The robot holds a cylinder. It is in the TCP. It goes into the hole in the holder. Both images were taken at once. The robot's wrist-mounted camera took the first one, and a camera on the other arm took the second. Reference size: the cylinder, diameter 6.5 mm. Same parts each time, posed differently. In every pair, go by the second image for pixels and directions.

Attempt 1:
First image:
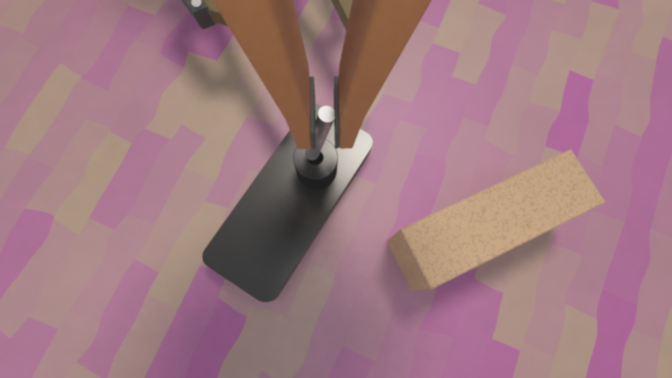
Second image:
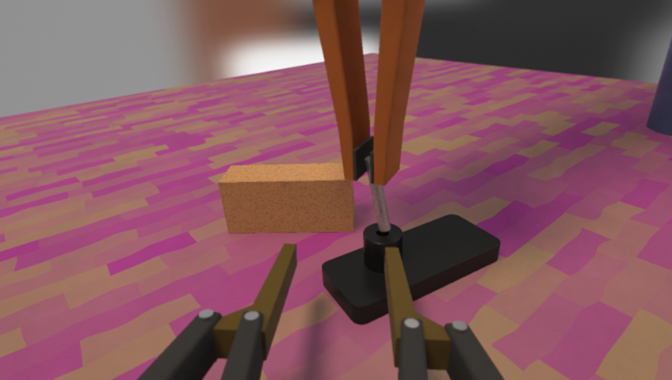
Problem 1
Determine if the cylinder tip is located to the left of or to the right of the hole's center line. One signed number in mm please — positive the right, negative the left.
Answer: 1.2
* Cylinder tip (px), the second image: (384, 228)
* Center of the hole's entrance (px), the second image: (382, 232)
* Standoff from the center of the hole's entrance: 3.3 mm

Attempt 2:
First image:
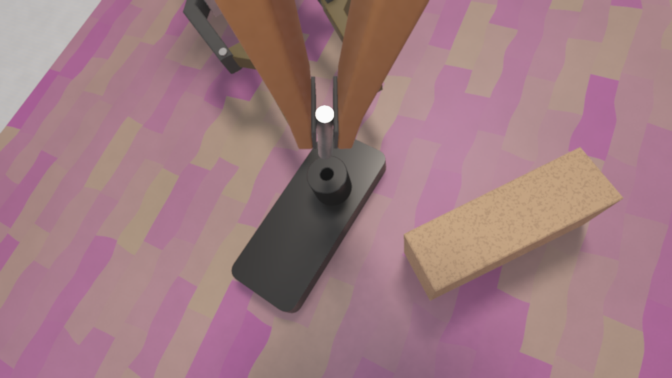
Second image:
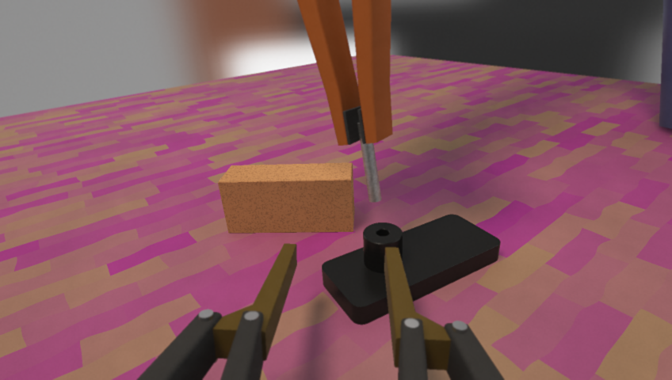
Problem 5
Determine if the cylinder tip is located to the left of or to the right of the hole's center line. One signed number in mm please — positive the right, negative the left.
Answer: -3.6
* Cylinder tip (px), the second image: (375, 200)
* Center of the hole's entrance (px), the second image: (382, 232)
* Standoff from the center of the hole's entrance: 19.9 mm

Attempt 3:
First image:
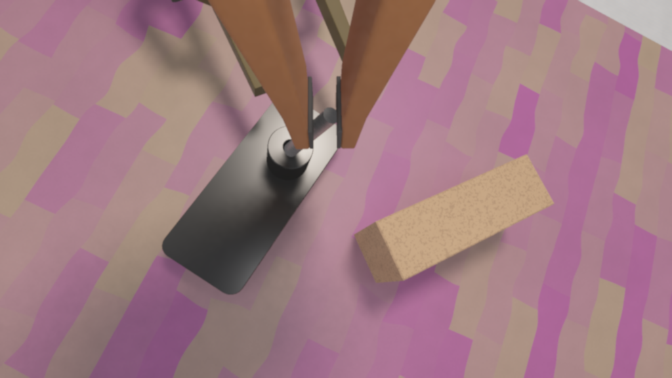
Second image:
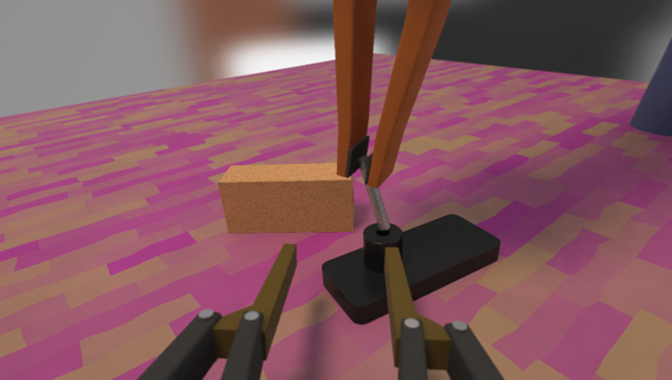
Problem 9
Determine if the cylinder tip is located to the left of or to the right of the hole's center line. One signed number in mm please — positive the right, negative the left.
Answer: 1.0
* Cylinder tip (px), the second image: (384, 227)
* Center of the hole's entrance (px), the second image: (382, 232)
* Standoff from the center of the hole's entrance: 1.8 mm
